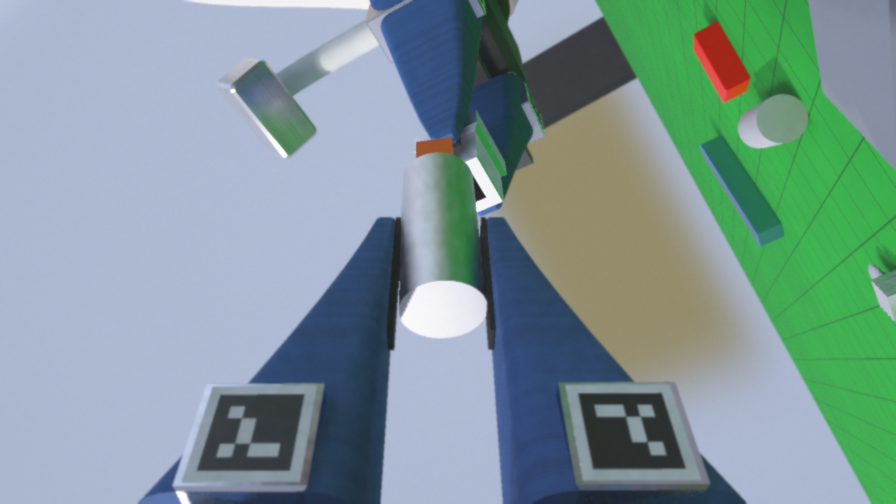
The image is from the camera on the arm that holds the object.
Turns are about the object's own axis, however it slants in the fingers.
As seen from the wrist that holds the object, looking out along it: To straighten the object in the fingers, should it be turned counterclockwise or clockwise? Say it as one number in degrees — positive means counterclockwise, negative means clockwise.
-8
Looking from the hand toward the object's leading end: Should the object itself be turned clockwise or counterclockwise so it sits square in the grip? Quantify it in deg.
clockwise, 8 deg
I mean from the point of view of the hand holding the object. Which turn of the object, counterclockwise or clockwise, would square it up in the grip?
clockwise
